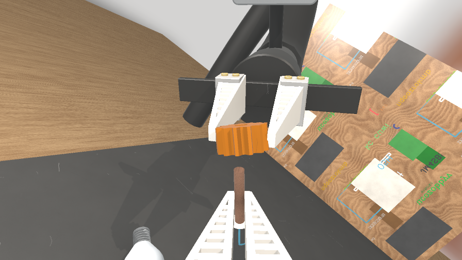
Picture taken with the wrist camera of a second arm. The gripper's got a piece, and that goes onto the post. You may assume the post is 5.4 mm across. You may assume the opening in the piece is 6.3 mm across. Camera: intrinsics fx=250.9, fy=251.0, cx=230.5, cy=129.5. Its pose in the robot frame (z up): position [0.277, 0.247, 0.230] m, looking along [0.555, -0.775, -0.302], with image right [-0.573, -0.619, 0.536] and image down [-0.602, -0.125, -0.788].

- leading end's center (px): (243, 150)
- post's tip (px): (239, 169)
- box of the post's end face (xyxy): [233, 166, 244, 172]
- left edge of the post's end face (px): (233, 169)
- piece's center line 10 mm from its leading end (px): (241, 129)
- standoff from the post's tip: 1.13 cm
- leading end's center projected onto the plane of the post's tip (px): (243, 170)
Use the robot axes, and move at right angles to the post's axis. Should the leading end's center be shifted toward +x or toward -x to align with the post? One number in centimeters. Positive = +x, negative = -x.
0.19
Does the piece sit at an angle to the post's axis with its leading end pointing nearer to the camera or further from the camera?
nearer
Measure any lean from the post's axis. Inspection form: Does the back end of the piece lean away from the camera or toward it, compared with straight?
The back end leans 19° away from the camera.
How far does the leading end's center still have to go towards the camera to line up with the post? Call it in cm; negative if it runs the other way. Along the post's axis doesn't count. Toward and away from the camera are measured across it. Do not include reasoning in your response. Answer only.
-0.09
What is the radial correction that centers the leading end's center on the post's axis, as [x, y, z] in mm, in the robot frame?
[1.9, 0.7, -1.1]
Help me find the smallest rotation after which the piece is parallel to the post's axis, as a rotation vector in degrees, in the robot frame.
[-8, -14, 11]
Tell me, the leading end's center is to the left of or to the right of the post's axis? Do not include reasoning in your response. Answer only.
right
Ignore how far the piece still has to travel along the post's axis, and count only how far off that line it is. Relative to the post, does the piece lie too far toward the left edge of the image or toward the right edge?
It lies too far toward the right edge.
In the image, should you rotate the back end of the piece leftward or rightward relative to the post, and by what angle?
Rightward, 5°
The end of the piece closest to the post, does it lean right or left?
It leans right.
